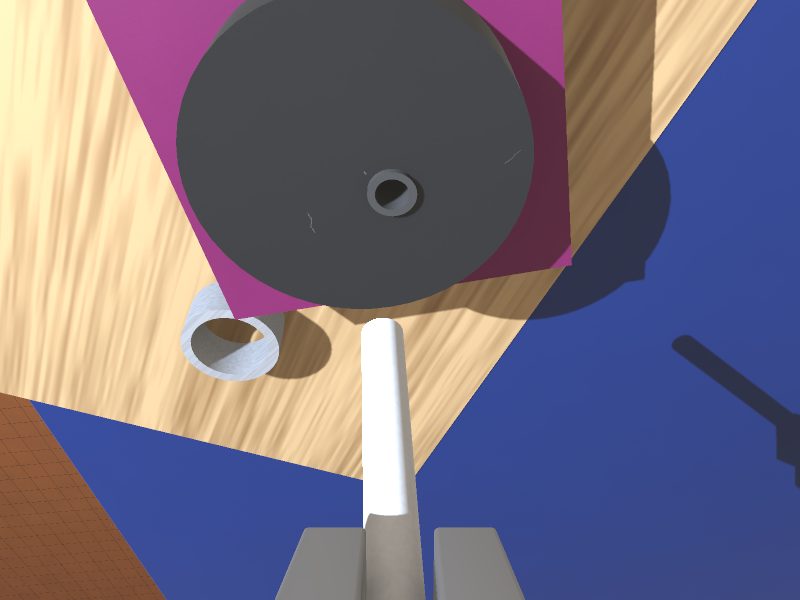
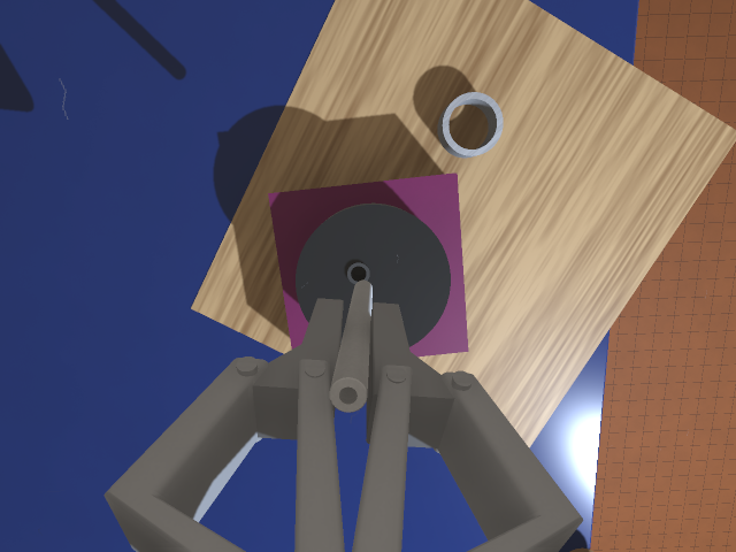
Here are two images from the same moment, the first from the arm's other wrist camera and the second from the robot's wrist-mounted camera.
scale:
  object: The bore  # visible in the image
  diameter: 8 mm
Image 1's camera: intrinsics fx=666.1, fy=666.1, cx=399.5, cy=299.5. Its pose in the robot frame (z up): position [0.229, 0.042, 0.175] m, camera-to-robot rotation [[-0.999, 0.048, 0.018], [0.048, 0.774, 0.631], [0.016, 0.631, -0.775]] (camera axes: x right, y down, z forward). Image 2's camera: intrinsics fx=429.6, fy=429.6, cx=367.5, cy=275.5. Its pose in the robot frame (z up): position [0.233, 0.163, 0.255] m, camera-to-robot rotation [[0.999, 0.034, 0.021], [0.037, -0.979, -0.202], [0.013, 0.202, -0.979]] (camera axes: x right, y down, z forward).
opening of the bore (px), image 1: [392, 194]
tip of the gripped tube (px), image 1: [382, 333]
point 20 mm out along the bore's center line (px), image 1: [392, 244]
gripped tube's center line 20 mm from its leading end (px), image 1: [386, 418]
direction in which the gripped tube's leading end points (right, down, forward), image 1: [-0.05, -0.63, 0.78]
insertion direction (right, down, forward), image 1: [-0.02, -0.63, 0.78]
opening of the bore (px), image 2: [358, 273]
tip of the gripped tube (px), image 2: [363, 289]
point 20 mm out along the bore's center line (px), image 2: [358, 282]
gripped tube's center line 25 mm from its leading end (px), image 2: [361, 305]
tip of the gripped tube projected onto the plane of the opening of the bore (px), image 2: [363, 268]
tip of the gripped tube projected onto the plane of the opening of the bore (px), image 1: [383, 205]

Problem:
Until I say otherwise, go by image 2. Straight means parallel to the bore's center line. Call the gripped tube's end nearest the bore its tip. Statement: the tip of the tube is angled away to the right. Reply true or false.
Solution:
true

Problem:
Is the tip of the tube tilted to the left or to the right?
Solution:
The tip is tilted to the right.

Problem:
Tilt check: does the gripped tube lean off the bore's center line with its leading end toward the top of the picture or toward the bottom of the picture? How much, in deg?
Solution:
0°

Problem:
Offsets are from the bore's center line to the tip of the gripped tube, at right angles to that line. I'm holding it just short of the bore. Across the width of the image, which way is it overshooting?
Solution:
To the right.

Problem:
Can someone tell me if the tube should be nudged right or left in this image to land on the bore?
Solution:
It should be nudged left.

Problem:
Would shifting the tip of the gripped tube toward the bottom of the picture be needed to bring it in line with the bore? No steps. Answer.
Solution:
yes

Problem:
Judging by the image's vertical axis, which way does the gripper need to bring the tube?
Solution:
Down

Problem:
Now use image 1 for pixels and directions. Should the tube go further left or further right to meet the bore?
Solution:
right

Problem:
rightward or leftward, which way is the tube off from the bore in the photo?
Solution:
leftward
